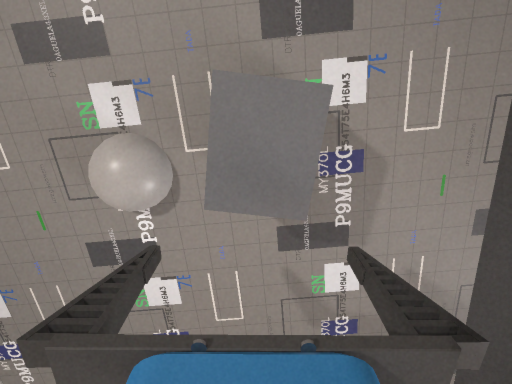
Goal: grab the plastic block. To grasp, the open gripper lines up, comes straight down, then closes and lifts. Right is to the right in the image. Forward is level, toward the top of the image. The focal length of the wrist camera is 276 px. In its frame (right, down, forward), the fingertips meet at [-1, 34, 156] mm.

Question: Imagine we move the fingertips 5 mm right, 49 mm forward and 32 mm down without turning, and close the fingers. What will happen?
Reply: It's held firmly, and lifts cleanly.
